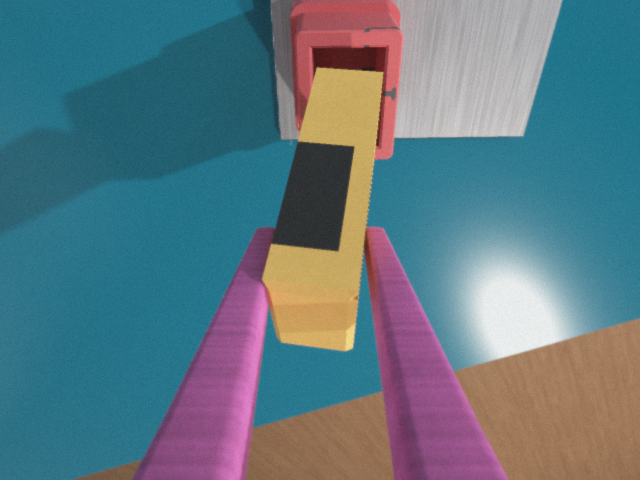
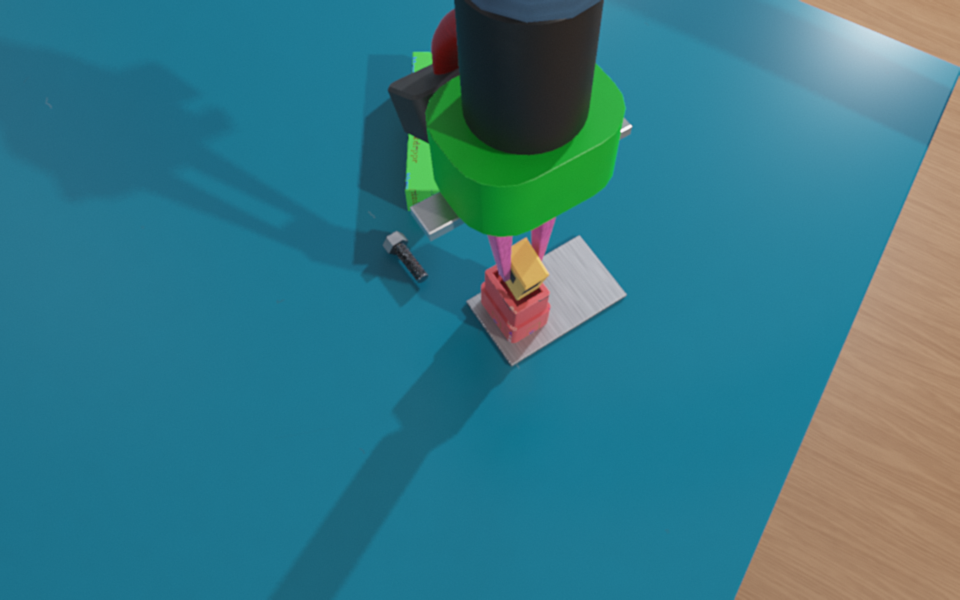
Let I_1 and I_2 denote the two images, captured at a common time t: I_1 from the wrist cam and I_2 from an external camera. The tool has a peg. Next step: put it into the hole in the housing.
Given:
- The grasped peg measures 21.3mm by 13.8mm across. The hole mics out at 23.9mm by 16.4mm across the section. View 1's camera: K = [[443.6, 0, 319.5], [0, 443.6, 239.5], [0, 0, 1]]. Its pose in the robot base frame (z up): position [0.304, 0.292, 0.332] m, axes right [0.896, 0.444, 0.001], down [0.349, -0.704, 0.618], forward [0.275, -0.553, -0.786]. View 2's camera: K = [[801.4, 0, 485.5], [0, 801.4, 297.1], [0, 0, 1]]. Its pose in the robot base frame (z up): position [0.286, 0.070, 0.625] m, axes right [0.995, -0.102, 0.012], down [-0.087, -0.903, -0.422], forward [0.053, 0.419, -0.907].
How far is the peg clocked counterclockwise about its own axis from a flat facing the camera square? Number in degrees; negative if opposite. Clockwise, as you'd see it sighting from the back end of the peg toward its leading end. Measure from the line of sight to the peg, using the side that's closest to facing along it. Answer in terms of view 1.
6
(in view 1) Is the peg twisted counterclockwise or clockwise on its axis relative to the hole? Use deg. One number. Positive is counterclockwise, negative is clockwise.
-1
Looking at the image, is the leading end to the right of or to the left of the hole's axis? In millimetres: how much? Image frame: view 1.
right, 0.1 mm
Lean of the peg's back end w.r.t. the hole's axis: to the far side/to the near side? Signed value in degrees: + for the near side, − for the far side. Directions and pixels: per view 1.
-15
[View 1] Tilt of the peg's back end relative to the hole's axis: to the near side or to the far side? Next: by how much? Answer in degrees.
far side, 15°
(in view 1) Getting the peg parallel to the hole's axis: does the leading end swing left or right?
left
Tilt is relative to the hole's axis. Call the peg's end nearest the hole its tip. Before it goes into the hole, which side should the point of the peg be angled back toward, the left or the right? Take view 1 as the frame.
It should be angled back toward the left.
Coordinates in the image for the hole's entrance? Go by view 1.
[347, 101]
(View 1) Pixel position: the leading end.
[348, 108]
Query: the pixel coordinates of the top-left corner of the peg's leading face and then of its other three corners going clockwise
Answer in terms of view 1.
[323, 69], [377, 73], [370, 141], [324, 137]
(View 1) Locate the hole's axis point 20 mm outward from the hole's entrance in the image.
[352, 138]
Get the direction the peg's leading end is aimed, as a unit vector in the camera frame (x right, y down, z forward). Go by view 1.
[0.15, -0.81, 0.57]
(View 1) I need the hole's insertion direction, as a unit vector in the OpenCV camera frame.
[0.00, -0.62, 0.79]
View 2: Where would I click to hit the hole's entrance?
[517, 282]
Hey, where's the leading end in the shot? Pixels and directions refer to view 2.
[517, 277]
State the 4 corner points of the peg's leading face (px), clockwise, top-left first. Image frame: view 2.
[499, 268], [517, 257], [535, 286], [517, 297]
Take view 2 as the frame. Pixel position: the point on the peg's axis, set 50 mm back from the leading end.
[525, 264]
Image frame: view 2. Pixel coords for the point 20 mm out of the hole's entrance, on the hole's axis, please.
[519, 265]
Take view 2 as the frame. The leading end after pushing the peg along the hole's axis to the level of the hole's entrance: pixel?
[516, 281]
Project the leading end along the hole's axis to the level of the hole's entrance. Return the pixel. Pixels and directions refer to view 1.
[347, 99]
